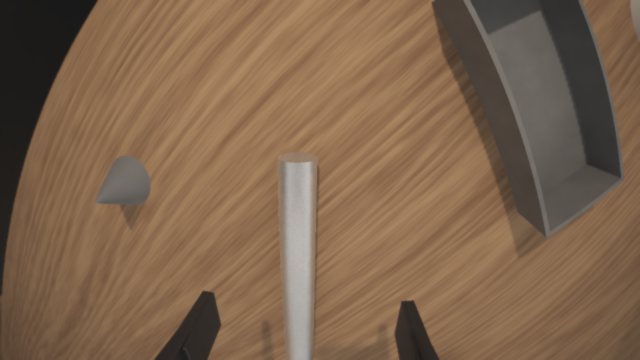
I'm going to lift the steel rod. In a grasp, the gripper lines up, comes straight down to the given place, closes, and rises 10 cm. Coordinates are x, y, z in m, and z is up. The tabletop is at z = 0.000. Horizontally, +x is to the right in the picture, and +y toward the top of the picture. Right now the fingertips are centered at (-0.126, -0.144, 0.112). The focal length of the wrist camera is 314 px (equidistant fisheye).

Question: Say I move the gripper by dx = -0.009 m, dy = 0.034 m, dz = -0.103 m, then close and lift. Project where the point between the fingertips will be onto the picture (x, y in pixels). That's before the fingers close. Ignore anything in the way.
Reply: (304, 180)

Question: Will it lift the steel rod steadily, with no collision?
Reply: No.
